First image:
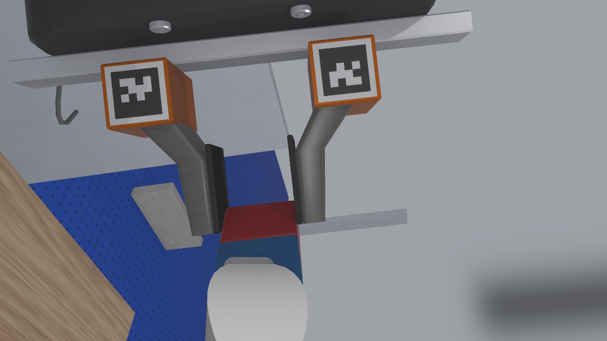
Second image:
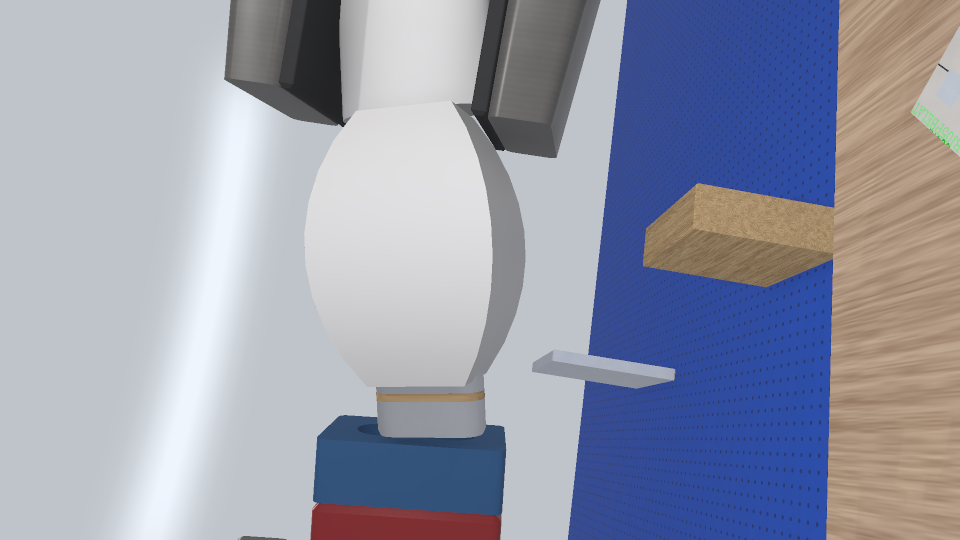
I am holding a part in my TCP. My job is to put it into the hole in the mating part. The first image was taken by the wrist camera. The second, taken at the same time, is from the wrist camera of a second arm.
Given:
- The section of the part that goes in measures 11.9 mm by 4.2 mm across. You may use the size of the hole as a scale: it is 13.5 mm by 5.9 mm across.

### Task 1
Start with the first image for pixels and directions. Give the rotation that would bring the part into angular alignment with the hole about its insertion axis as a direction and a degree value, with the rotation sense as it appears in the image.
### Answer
anticlockwise 13 deg
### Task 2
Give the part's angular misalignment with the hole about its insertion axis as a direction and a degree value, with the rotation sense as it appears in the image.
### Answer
clockwise 13 deg
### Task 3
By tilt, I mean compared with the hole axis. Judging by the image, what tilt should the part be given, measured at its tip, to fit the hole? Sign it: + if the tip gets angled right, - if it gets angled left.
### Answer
6°
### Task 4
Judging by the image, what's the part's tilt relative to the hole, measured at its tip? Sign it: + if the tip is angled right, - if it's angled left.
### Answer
-6°
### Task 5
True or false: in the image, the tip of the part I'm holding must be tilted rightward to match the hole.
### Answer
True
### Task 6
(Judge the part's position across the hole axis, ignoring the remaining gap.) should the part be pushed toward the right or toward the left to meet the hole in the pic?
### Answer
toward the right
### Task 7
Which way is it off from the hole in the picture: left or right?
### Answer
Left
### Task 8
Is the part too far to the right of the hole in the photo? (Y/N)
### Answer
N
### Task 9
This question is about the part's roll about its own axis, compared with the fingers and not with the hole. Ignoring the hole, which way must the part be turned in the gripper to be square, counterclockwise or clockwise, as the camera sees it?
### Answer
It must be turned counterclockwise in the gripper.
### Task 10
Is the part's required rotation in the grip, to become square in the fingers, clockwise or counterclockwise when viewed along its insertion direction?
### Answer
Counterclockwise
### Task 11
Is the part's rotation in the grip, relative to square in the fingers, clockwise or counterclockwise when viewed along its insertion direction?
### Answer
Clockwise
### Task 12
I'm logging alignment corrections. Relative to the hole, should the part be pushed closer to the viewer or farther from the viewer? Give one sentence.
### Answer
It should be pushed farther from the viewer.
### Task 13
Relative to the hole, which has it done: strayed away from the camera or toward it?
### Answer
toward
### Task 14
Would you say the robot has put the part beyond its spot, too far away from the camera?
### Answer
No
